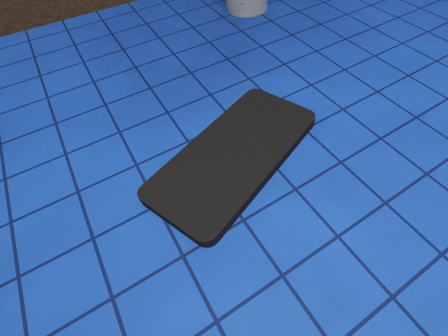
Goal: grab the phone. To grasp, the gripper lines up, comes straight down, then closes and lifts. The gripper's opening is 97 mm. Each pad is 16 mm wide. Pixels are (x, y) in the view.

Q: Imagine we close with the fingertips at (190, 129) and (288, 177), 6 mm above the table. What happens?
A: It's held firmly, and lifts cleanly.
